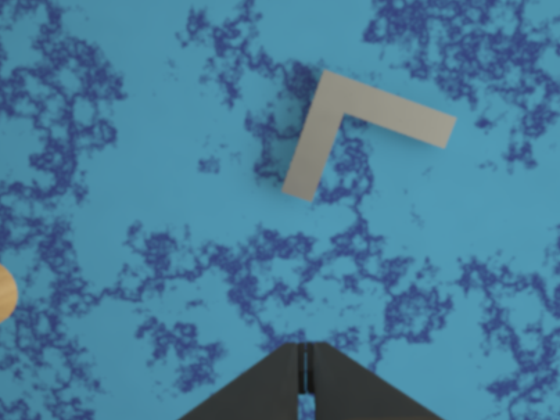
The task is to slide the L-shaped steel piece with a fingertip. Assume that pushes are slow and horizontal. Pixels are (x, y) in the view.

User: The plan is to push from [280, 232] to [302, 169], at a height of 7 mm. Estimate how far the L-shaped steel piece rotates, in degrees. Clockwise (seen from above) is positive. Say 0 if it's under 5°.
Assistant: 7
